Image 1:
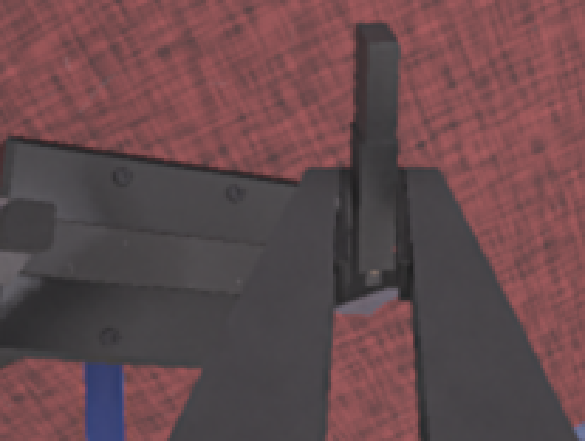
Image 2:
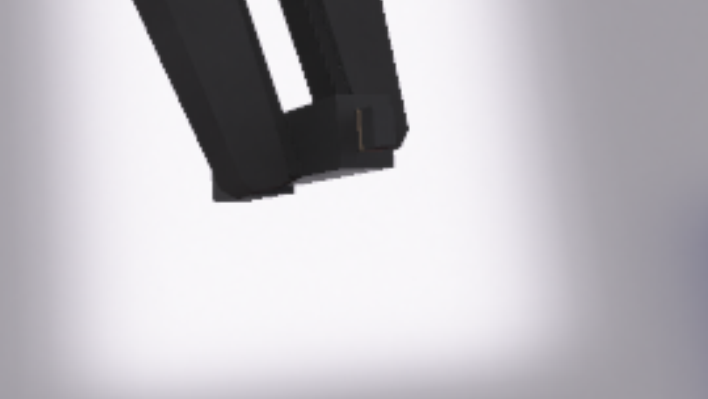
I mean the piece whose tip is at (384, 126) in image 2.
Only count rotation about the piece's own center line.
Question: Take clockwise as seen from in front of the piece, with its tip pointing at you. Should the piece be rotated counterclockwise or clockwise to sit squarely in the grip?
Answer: counterclockwise
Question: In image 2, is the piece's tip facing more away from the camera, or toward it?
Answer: toward
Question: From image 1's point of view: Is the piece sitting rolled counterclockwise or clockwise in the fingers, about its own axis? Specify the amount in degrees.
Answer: counterclockwise, 13°
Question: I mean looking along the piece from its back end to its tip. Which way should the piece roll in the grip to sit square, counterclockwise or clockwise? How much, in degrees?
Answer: clockwise, 13°
